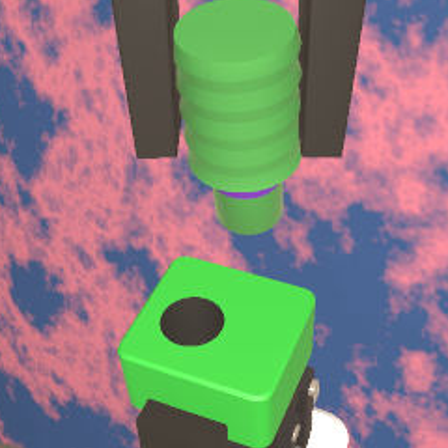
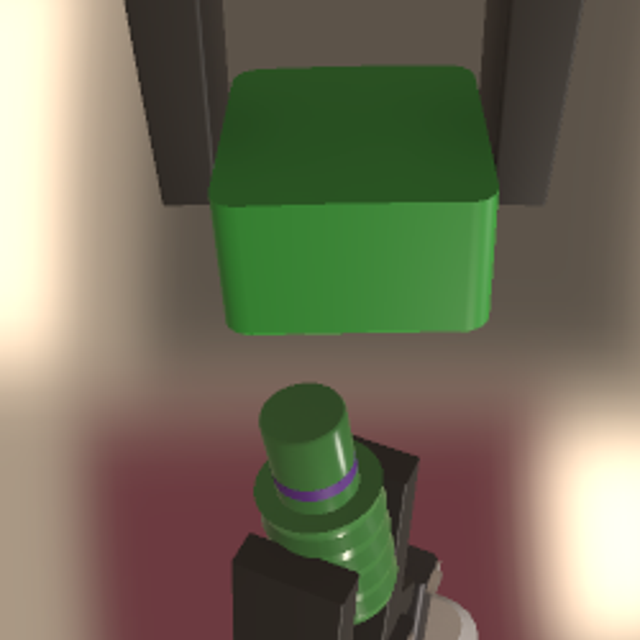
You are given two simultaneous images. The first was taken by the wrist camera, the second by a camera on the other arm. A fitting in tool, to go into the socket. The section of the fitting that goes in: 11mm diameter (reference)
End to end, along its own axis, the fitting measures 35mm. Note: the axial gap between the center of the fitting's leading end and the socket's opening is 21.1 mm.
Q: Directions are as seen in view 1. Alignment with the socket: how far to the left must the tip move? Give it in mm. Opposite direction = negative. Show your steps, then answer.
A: Tip at (249, 210), socket at (192, 321)
Gap along the axis ≈ 21.1 mm
Pushed straight in, it lands at (251, 297)
Its miss has a component of 61.4 px to the right
Scale that way ≈ 5.52 px/mm
Offset = 61.4 / 5.52 = 11.1 mm
Final answer: 11.1
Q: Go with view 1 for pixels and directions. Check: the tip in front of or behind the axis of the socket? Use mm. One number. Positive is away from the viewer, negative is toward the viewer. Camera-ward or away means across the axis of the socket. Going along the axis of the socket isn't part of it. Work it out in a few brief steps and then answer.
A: View 1: tip at (249, 210), socket at (192, 321)
View 2: tip at (301, 411), socket at (372, 230)
Let g be the gap along the axis, d the offset away from view 1's camera, and s the offset to the right in view 1
s ≈ 11.1 mm
In view 1 it looks 16.7 mm out along the axis: 0.65 g + 0.76 d - 0.05 s = 16.7
In view 2 it looks 21.9 mm out along the axis: 0.83 g - 0.25 d + 0.51 s = 21.9
Solving: g = 21.0 mm, d = 4.7 mm
Final answer: 4.7
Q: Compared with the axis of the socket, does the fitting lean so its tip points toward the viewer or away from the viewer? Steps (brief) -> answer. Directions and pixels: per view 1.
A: If it were straight, the fitting would be seen about 49° from end-on
It's seen about 43° from end-on
Its tail end leans 49 - 43 = 6° toward the viewer, so its tip points away from the viewer
Final answer: Away
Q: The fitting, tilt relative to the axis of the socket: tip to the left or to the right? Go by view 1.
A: Right
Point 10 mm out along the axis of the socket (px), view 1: (187, 282)
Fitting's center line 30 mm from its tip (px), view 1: (237, 60)
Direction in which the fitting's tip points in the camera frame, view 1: [0.07, 0.54, 0.84]
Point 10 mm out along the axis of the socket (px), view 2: (373, 298)
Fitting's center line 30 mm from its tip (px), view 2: (336, 560)
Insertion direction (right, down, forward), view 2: [-0.02, -0.67, -0.74]
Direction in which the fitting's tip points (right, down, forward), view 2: [-0.13, -0.67, -0.73]
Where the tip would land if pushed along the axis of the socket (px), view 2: (290, 273)
